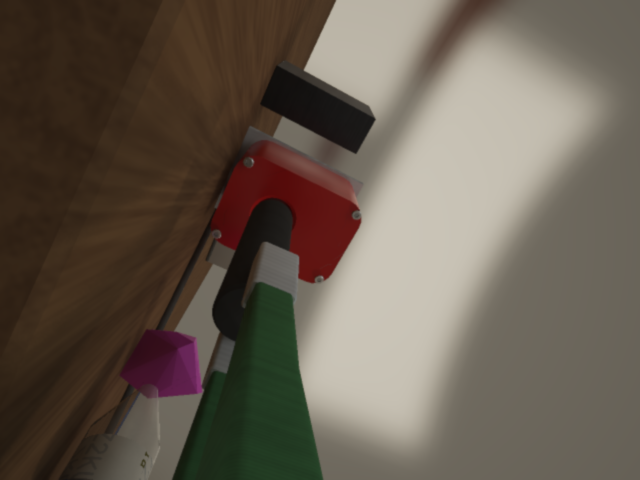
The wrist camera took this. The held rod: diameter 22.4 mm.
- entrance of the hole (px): (272, 217)
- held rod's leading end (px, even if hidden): (271, 219)
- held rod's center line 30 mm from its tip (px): (266, 240)
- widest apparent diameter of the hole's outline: 40 px
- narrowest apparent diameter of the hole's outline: 37 px
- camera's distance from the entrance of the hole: 23.2 cm
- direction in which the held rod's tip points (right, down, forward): [-0.02, -0.36, 0.93]
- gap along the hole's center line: 13.8 mm
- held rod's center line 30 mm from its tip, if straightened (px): (265, 241)
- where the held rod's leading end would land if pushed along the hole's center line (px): (273, 210)
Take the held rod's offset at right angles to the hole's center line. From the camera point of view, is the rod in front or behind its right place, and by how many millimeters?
In front, 4.3 mm
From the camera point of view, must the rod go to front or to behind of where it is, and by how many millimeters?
To behind, 4.3 mm
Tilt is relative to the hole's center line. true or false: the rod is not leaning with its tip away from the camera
false
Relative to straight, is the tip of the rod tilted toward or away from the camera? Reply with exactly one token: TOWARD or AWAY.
AWAY
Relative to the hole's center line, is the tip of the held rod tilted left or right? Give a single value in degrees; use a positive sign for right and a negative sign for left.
0
